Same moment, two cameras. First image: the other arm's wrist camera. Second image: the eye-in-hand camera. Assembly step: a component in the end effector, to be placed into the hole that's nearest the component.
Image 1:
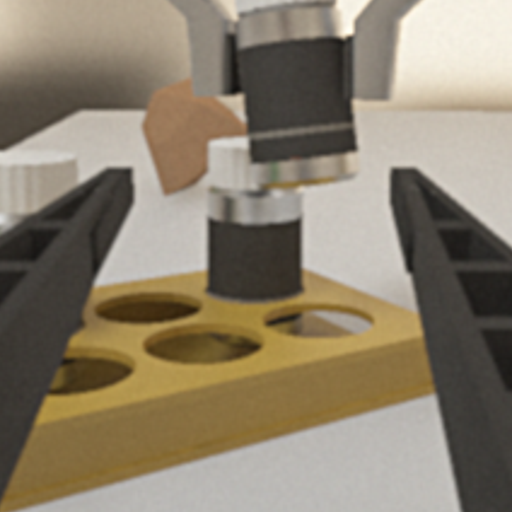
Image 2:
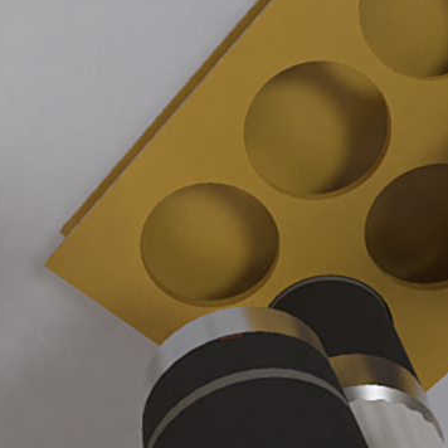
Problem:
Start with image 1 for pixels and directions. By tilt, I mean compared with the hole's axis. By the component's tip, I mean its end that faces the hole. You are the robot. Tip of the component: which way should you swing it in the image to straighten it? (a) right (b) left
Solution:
b

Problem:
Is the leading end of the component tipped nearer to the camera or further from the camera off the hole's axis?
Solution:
nearer

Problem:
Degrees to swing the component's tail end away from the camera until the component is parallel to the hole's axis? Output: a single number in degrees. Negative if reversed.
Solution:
-6
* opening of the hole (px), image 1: (318, 319)
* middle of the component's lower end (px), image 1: (307, 183)
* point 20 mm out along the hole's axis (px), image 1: (319, 247)
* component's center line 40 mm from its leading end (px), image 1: (290, 35)
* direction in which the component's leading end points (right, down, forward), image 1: [0.11, 0.99, 0.00]
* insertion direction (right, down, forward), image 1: [-0.01, 0.99, 0.10]
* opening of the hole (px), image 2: (210, 247)
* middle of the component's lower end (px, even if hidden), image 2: (233, 375)
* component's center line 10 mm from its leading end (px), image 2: (247, 431)
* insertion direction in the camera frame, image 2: [0.00, -0.25, 0.97]
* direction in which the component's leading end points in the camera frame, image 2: [-0.15, -0.31, 0.94]
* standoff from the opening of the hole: 37 mm
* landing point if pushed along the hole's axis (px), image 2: (225, 246)
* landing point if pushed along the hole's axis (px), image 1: (306, 318)

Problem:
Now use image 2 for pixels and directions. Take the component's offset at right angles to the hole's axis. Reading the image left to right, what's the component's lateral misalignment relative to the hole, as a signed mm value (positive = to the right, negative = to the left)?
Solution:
+3 mm

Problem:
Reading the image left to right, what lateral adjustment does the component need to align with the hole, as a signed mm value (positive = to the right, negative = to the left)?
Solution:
-3 mm
